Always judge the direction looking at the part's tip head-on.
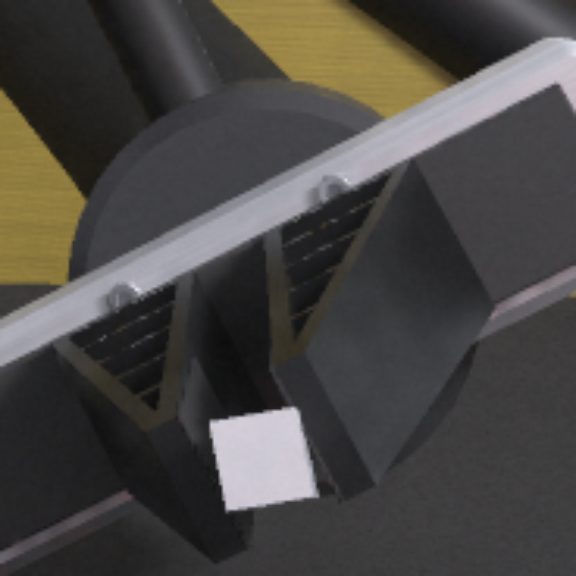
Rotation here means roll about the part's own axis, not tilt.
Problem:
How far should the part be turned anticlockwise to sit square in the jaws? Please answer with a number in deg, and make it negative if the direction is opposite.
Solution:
15.8
